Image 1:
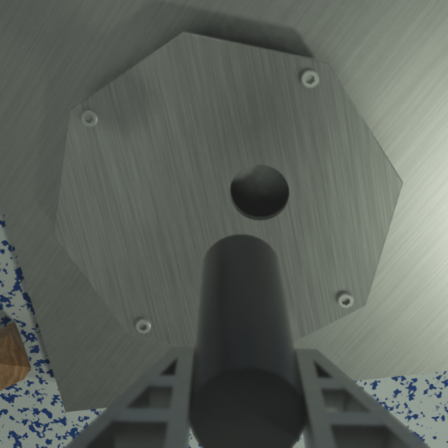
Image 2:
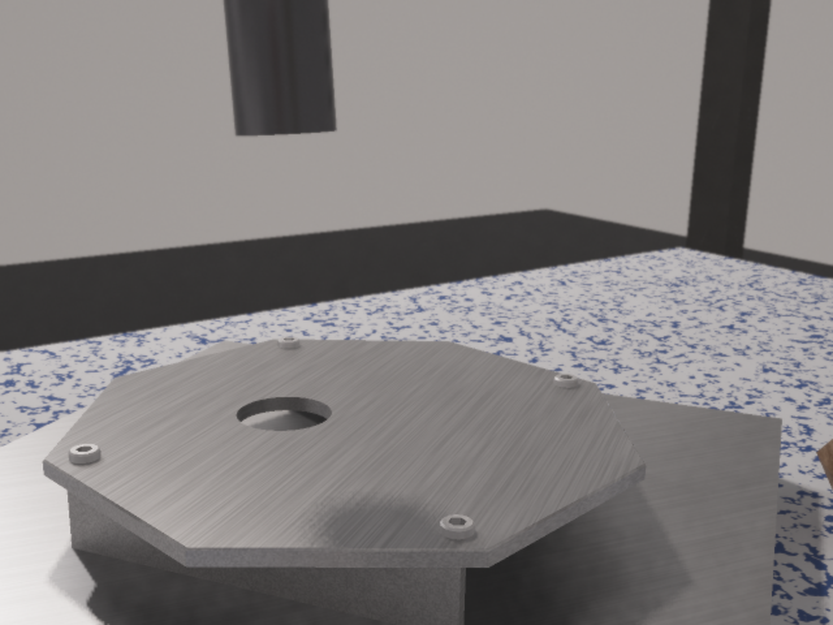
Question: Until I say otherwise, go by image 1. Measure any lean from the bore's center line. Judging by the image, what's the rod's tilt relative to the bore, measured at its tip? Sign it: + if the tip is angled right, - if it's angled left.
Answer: -5°
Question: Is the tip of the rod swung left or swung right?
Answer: It's swung left.
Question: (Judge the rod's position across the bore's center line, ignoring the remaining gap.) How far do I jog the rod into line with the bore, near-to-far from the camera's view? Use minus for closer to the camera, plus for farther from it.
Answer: +0.8 mm
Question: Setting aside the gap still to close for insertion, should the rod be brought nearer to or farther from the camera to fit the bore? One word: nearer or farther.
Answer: farther
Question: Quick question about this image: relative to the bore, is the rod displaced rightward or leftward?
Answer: It's displaced leftward.
